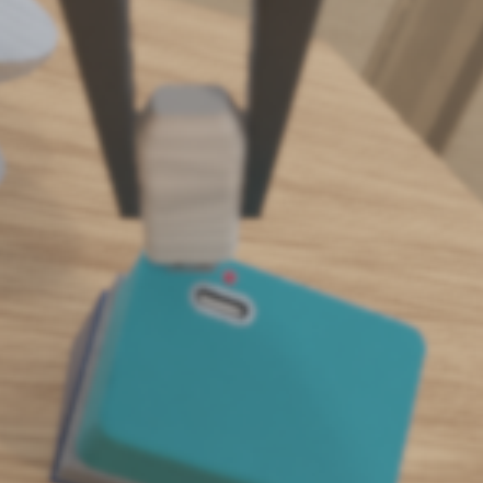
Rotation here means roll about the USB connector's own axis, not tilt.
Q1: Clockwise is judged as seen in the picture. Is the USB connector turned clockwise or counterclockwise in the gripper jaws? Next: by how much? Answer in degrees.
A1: Counterclockwise, 1 degree
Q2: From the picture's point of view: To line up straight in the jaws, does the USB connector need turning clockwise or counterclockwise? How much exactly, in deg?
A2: Clockwise, 1 degree
